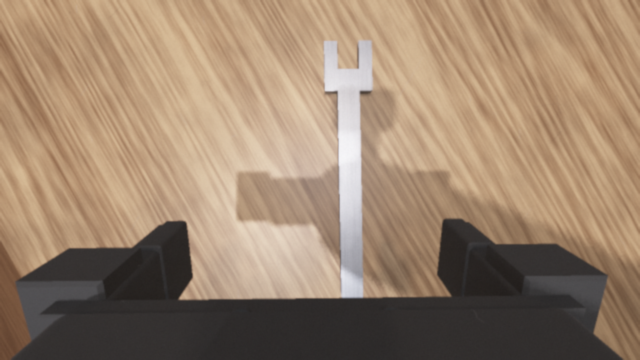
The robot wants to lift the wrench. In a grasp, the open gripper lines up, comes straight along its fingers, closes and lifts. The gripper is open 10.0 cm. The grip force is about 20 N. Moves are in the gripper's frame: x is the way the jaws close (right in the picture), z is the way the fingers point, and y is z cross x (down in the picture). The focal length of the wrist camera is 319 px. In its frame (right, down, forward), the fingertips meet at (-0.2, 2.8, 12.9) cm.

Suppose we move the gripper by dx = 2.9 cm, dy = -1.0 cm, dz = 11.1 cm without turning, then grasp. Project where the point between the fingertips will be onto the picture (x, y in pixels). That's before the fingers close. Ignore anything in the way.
(354, 165)

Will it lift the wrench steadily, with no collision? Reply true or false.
true

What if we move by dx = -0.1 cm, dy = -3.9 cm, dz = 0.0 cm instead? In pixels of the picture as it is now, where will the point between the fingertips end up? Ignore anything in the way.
(312, 153)

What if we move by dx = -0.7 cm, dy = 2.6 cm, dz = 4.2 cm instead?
(302, 257)

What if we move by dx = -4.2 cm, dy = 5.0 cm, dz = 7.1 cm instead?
(252, 269)

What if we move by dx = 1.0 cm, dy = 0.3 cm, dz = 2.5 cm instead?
(335, 230)

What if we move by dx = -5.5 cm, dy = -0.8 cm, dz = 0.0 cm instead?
(176, 231)
